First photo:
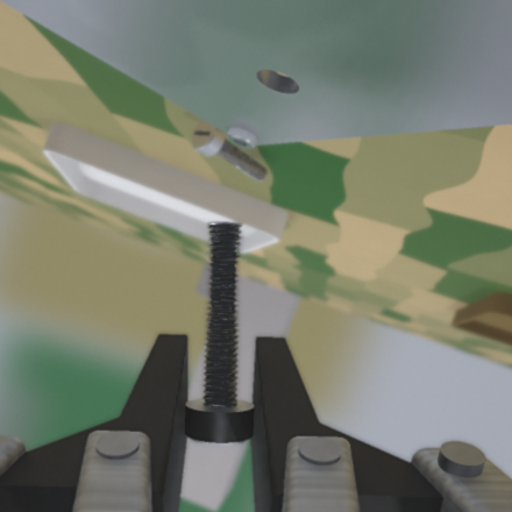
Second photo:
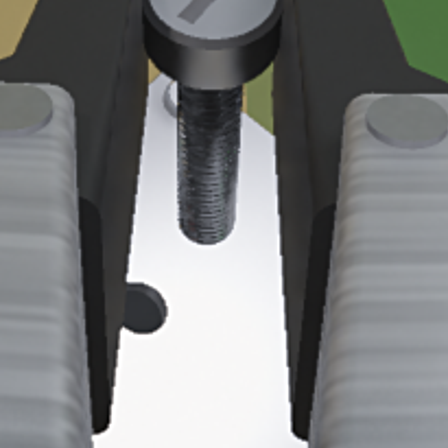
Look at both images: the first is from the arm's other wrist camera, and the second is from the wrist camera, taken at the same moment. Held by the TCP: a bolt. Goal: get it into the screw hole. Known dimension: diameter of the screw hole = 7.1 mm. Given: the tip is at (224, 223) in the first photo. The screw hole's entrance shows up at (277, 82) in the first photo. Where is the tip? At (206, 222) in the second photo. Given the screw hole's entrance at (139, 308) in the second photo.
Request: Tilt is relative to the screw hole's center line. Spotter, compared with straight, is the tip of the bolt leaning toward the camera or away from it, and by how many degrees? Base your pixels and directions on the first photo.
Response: Toward the camera, 2°

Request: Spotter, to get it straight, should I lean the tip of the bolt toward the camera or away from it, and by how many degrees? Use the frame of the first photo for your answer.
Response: Away from the camera, 2°

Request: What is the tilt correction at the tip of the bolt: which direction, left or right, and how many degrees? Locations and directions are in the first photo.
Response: Right, 18°

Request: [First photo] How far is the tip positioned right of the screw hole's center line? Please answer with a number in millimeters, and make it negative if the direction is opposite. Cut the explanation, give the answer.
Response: -0.5
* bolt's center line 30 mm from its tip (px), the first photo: (219, 408)
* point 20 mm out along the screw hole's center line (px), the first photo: (234, 204)
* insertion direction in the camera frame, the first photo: [0.33, -0.94, -0.07]
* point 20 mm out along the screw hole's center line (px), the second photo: (191, 235)
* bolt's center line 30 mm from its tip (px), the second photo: (211, 31)
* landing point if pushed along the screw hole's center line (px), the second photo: (144, 308)
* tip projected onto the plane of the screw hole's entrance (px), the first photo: (274, 80)
